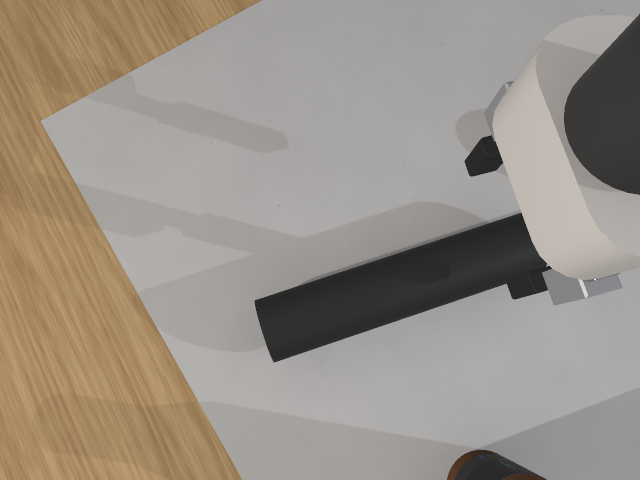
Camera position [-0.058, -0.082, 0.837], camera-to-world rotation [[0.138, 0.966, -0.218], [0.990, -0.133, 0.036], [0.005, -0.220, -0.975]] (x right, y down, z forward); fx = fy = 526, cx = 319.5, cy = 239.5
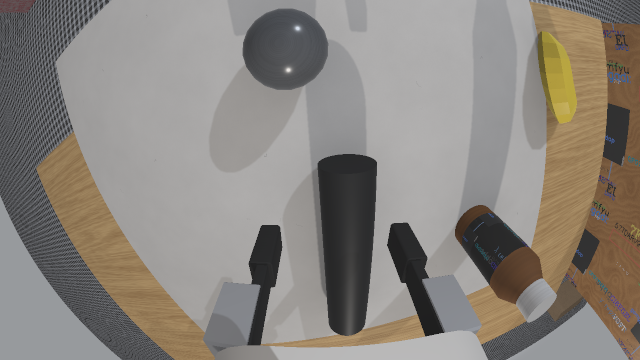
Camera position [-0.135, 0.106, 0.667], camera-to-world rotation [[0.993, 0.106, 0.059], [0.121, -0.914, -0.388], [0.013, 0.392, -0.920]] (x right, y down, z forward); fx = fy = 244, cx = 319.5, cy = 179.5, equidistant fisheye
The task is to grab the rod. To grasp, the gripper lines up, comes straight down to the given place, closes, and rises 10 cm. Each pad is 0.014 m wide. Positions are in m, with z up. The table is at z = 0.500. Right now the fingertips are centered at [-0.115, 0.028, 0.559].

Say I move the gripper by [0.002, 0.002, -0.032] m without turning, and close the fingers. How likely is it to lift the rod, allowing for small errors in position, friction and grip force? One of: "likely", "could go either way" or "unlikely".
could go either way
